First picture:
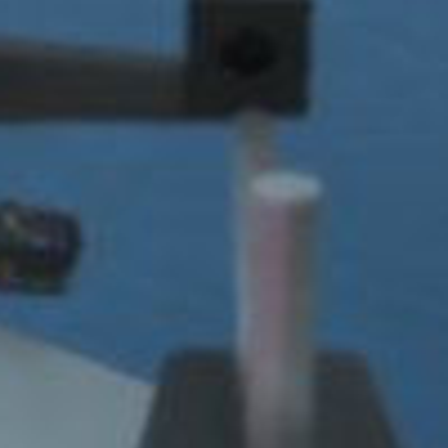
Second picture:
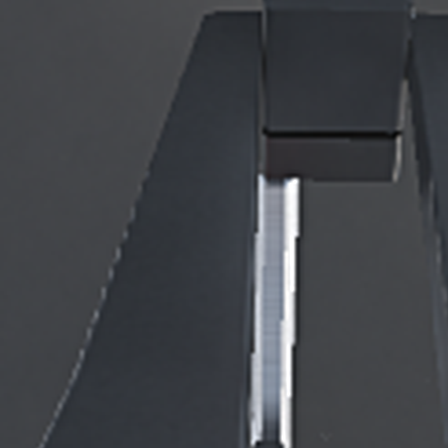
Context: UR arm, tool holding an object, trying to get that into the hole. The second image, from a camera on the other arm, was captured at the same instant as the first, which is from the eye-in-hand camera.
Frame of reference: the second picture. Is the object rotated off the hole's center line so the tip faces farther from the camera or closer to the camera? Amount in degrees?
0 deg
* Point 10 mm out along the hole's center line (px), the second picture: (326, 202)
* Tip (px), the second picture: (275, 170)
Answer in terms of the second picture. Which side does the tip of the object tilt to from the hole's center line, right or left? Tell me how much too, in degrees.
0 deg
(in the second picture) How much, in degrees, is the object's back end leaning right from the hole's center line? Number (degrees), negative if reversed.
0
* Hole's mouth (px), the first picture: (248, 57)
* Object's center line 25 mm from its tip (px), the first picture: (257, 237)
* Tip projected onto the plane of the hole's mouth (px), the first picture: (251, 107)
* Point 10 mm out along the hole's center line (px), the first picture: (250, 94)
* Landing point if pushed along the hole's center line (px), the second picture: (276, 133)
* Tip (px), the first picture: (252, 128)
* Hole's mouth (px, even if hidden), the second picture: (329, 137)
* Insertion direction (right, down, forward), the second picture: [0.01, -0.78, -0.63]
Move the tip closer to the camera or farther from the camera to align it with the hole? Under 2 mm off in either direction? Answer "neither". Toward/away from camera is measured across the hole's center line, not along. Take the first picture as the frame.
Closer
